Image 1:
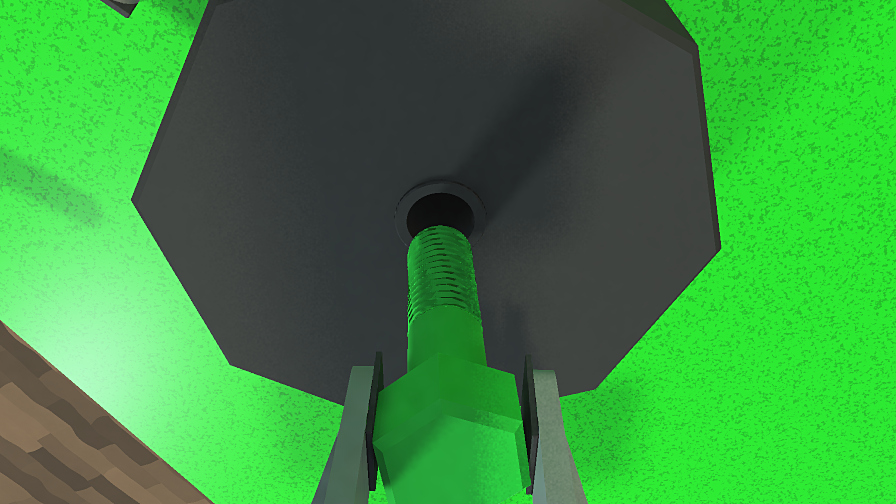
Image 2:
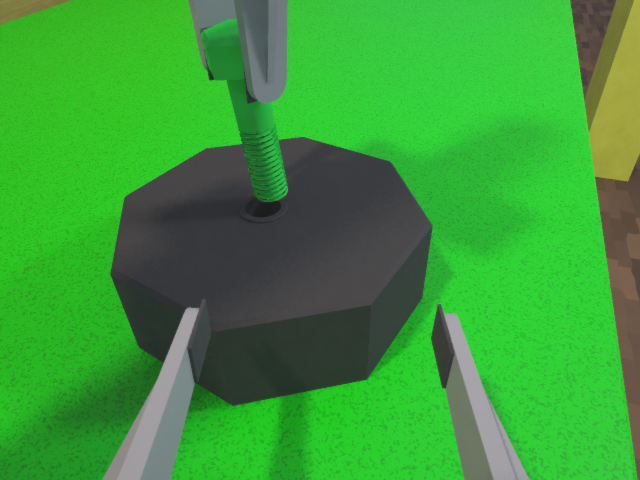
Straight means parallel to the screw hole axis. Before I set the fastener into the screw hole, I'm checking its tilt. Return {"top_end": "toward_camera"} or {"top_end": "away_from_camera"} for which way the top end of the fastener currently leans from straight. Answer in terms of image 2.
{"top_end": "toward_camera"}

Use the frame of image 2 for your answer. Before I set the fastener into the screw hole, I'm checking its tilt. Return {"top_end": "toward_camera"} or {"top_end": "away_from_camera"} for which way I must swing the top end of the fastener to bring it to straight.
{"top_end": "away_from_camera"}

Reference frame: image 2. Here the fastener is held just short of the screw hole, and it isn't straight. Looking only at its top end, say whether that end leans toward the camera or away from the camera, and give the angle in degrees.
Toward the camera, 2°

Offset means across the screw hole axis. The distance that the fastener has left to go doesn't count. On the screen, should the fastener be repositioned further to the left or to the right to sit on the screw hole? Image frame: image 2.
It should be repositioned further to the left.

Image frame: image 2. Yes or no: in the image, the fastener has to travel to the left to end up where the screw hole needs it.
Yes

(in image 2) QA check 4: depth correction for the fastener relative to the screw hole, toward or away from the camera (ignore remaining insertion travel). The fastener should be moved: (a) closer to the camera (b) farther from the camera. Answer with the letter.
a

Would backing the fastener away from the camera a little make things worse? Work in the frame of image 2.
Yes

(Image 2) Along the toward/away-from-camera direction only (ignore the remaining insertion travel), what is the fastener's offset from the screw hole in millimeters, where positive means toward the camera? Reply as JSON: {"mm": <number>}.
{"mm": -2.6}

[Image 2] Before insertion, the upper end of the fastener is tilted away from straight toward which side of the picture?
Left

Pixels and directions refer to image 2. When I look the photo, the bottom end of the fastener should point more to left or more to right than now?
left
